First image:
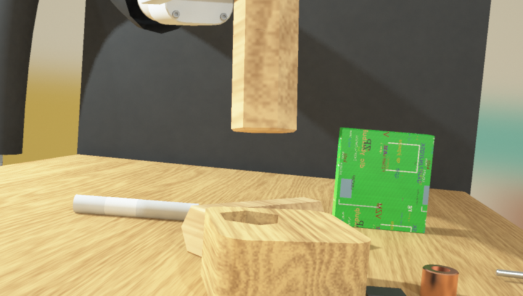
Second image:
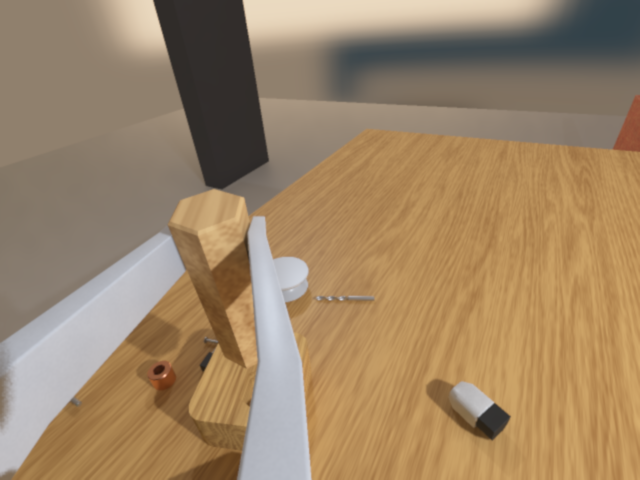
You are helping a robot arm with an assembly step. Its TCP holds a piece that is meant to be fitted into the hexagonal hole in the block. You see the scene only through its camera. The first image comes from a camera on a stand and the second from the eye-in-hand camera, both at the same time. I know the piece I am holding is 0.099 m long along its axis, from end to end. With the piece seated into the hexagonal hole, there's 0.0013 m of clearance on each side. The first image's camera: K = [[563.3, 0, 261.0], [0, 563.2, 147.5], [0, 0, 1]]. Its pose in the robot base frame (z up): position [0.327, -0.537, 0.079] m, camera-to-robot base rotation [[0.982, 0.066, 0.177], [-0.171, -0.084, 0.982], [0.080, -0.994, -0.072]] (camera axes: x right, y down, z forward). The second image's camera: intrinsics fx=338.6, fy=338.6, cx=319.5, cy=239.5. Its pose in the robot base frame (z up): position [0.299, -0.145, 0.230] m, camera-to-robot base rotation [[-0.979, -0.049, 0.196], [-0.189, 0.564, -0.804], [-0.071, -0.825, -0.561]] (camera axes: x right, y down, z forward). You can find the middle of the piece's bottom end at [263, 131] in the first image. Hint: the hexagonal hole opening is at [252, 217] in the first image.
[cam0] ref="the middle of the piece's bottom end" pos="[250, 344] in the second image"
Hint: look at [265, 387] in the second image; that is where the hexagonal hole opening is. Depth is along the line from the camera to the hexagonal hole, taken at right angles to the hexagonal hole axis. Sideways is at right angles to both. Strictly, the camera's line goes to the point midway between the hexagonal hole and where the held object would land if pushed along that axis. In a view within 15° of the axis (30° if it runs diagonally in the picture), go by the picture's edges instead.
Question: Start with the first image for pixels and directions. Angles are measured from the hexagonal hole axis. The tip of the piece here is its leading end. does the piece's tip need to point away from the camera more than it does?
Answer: yes

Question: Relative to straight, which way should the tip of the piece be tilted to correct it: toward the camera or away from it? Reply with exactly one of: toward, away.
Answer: away

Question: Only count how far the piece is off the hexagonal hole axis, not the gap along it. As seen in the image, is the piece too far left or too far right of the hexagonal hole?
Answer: Too far right

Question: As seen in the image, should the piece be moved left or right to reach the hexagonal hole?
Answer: Left

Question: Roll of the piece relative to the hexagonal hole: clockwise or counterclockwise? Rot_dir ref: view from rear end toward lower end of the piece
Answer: counterclockwise

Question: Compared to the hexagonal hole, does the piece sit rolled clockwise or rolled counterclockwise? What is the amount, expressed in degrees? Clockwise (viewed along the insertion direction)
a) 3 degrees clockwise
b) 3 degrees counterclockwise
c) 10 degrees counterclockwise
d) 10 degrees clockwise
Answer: c

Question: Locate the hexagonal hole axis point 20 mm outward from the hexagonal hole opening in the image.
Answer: [255, 177]

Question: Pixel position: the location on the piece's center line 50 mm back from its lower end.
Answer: [265, 30]

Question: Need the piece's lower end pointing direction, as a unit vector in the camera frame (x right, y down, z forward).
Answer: [-0.02, 1.00, -0.02]

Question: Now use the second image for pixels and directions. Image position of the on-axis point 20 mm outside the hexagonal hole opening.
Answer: [260, 369]

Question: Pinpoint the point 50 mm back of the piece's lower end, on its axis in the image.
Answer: [232, 289]

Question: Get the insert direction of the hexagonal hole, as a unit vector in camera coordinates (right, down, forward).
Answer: [0.07, 0.82, 0.56]

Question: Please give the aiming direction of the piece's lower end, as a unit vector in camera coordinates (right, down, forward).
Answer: [0.05, 0.76, 0.65]

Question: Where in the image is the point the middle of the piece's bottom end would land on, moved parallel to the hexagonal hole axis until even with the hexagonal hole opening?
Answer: [262, 386]

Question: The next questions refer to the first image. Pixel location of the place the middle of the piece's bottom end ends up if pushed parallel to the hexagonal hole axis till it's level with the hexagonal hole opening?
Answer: [256, 217]
